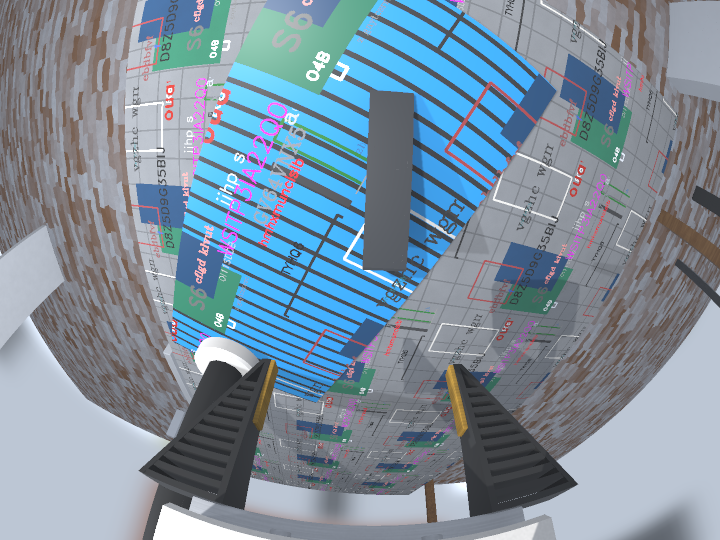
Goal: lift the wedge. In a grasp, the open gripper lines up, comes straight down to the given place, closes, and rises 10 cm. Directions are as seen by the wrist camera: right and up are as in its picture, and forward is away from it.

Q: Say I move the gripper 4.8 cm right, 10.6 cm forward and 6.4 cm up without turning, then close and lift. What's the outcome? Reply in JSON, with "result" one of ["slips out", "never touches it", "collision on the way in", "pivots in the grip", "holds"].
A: {"result": "collision on the way in"}

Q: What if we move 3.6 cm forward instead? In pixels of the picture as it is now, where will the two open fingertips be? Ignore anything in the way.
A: (296, 343) and (427, 346)

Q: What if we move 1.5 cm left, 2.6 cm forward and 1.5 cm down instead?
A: (265, 373) and (400, 380)

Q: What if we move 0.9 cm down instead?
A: (278, 385) and (445, 389)

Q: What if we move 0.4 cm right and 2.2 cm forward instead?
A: (297, 350) and (440, 354)

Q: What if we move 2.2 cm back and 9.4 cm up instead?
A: (264, 116) and (461, 119)

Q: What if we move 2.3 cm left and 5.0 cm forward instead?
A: (263, 335) and (381, 341)

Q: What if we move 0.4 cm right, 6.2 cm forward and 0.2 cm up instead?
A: (312, 329) and (424, 332)

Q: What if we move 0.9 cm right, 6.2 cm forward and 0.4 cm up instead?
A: (319, 326) and (431, 328)
